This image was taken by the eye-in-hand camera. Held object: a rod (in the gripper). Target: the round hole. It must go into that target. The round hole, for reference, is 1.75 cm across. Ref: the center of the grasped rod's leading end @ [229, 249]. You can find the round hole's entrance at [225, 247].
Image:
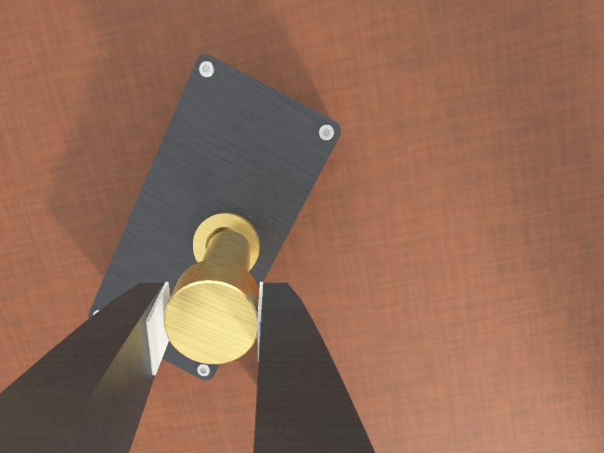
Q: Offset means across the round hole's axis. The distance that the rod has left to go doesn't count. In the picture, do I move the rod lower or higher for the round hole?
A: Move it lower in the picture.
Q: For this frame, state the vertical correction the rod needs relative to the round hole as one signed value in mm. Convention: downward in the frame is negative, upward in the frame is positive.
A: -1.8 mm
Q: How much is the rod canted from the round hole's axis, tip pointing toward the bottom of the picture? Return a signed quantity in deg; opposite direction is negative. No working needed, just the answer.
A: -10
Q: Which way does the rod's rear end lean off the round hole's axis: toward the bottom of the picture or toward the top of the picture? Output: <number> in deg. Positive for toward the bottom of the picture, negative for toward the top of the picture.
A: +10
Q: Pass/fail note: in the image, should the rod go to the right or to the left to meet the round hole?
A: To the left
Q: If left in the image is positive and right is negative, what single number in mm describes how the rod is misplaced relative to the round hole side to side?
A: -4.5 mm
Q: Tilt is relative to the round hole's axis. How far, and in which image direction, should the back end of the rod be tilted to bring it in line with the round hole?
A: 6° to the left
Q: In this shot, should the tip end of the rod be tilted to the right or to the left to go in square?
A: It should be tilted to the right.
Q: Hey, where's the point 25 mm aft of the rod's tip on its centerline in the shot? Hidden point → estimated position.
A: [223, 274]
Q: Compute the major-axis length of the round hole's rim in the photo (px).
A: 41
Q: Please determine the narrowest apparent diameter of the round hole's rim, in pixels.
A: 39
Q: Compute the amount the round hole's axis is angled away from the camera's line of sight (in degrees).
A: 16
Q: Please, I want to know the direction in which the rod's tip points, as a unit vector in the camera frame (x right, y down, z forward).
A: [0.00, -0.38, 0.92]
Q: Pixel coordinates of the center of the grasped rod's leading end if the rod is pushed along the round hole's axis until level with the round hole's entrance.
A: [235, 243]
